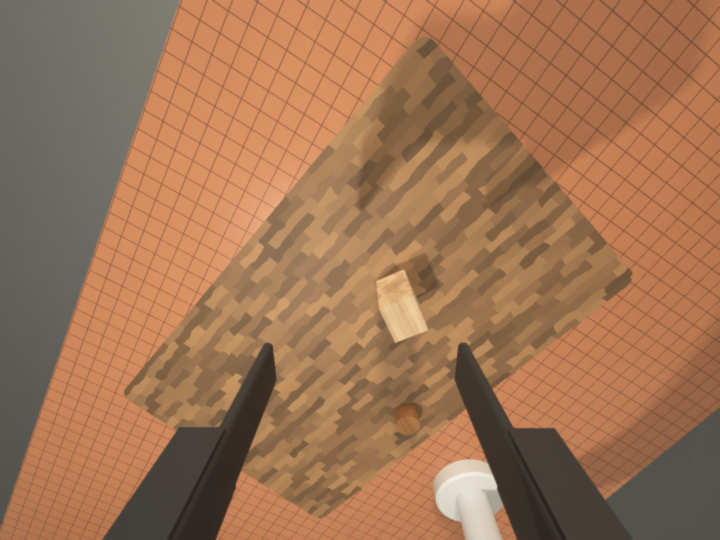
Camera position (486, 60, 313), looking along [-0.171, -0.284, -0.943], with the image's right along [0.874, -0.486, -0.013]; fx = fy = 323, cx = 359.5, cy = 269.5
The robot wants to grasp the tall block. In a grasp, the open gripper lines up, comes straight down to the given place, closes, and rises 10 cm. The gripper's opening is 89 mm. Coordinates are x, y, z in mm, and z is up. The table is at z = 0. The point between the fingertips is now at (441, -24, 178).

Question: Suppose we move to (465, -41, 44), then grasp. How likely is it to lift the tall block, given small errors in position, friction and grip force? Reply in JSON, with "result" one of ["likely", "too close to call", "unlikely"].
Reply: {"result": "unlikely"}

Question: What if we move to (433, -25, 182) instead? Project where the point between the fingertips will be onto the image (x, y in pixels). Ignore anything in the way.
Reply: (352, 375)

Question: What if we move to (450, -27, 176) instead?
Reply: (383, 356)
